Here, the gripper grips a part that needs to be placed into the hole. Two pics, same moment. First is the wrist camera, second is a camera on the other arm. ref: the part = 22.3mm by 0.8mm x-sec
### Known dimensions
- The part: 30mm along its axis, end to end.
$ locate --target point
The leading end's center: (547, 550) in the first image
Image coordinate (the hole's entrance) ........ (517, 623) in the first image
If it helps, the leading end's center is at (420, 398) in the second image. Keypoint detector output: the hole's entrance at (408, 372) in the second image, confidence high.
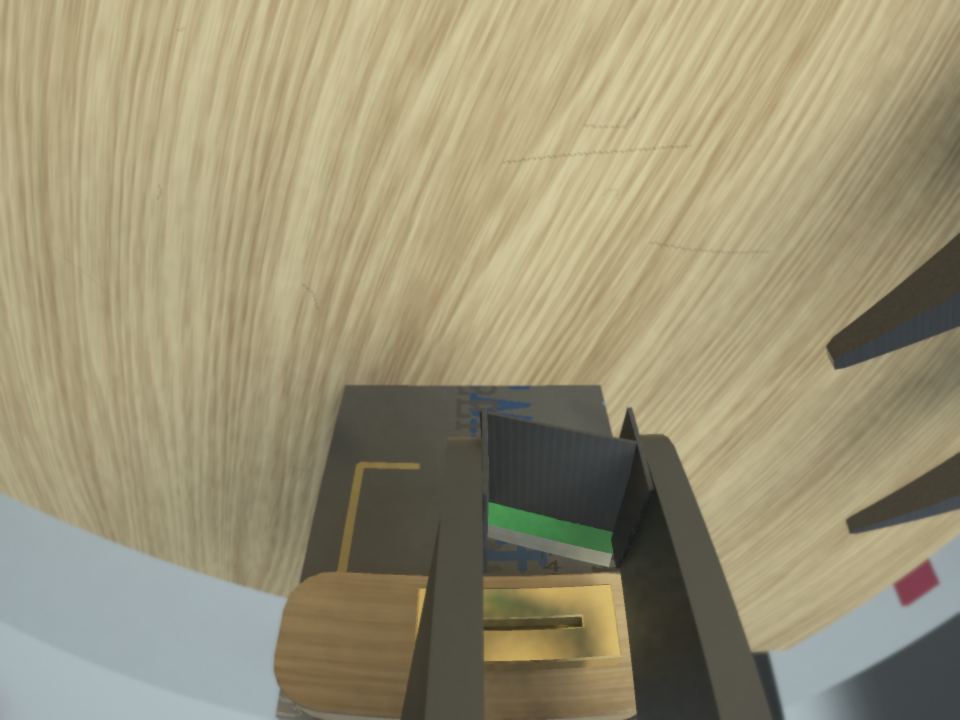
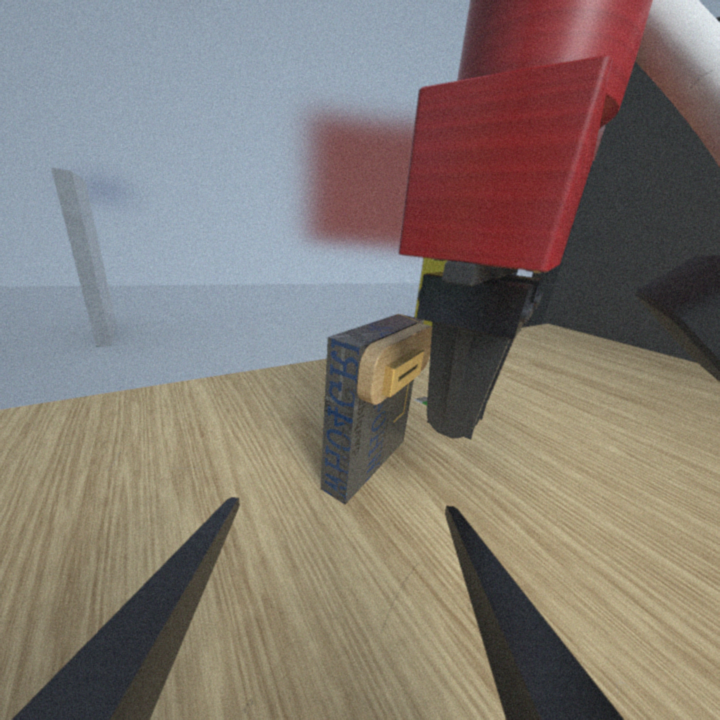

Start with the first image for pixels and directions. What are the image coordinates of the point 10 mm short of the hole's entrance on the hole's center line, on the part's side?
(521, 601)

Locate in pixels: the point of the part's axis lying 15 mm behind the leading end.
(551, 496)

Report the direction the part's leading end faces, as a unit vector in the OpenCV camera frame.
[0.05, 0.82, 0.57]

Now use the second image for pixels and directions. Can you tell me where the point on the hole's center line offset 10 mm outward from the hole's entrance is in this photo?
(426, 377)

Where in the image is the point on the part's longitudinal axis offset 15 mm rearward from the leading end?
(448, 410)

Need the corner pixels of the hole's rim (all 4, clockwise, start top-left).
(398, 377), (417, 364), (417, 367), (398, 381)

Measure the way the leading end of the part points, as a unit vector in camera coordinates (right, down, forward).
[-0.84, -0.34, 0.41]

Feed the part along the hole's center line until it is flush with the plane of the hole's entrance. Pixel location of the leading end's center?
(401, 391)

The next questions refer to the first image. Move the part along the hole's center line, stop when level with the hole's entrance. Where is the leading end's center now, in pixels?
(541, 577)

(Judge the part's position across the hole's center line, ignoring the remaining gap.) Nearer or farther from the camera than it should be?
farther

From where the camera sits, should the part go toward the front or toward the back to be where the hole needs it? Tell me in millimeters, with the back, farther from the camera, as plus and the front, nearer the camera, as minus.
-10.5 mm

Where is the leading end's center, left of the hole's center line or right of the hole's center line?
Right

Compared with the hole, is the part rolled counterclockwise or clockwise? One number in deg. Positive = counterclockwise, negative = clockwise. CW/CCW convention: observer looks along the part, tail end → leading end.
-21

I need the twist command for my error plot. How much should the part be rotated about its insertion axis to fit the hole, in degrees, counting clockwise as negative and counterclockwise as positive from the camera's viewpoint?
21°

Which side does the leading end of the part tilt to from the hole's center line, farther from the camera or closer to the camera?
Closer

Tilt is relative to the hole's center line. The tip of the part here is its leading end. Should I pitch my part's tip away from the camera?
Yes.

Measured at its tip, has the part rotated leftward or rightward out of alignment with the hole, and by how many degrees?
Rightward, 4°

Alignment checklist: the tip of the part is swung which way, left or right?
right

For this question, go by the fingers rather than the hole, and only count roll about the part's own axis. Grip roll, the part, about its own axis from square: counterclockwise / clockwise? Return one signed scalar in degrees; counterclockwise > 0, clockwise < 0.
-21

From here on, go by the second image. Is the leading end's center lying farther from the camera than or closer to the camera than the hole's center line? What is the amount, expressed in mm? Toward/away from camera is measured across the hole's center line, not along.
0.1 mm closer

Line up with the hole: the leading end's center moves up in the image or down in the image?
Up

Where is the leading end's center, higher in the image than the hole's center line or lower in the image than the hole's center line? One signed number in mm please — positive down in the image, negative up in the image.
10.9

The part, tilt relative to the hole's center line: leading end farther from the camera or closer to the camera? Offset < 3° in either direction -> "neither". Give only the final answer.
Closer

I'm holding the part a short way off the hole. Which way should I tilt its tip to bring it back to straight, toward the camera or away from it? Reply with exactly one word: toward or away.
away
